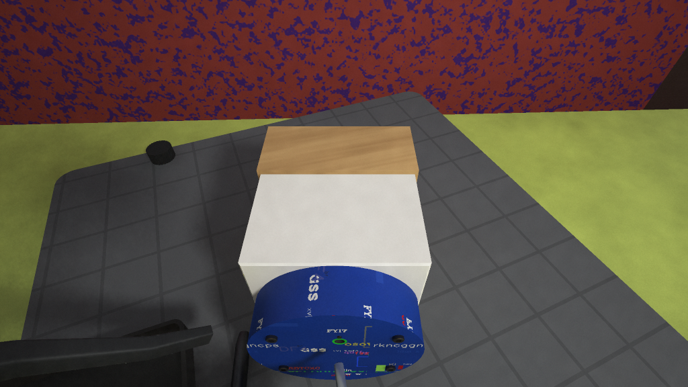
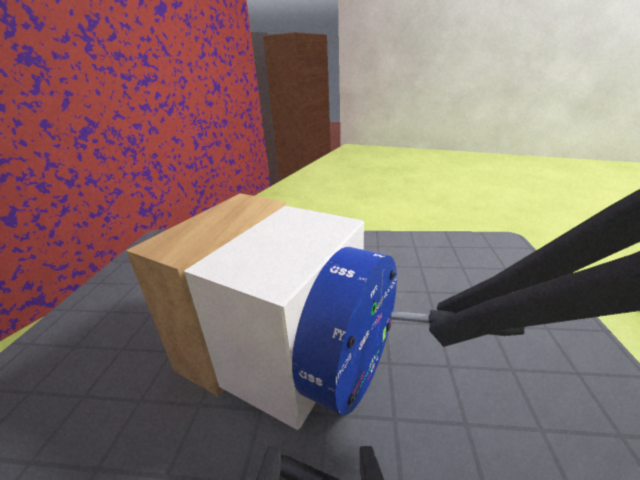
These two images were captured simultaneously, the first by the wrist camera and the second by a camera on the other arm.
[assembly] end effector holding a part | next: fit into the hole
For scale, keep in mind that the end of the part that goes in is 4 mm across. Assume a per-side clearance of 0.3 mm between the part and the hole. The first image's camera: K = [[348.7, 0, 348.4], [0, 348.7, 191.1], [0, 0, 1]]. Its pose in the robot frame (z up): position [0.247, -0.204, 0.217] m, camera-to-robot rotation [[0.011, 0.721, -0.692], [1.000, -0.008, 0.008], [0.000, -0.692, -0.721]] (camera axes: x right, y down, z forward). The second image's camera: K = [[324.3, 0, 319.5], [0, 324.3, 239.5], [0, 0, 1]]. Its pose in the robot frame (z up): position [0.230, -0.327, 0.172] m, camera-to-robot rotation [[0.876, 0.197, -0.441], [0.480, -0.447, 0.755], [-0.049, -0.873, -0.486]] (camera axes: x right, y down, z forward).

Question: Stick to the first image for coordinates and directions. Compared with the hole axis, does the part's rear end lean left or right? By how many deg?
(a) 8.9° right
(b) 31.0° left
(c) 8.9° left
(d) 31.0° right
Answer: a

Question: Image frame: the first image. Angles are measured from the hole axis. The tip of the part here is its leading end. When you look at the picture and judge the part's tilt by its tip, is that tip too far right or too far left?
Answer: The tip is too far left.
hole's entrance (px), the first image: (339, 341)
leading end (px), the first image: (338, 363)
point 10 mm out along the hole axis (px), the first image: (339, 366)
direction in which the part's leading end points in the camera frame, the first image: [-0.16, -0.61, 0.78]
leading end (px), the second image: (390, 315)
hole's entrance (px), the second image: (373, 308)
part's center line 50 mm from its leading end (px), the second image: (509, 326)
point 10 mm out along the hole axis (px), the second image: (393, 314)
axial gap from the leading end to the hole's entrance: 8.8 mm
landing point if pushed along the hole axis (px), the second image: (373, 309)
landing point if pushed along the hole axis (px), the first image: (338, 341)
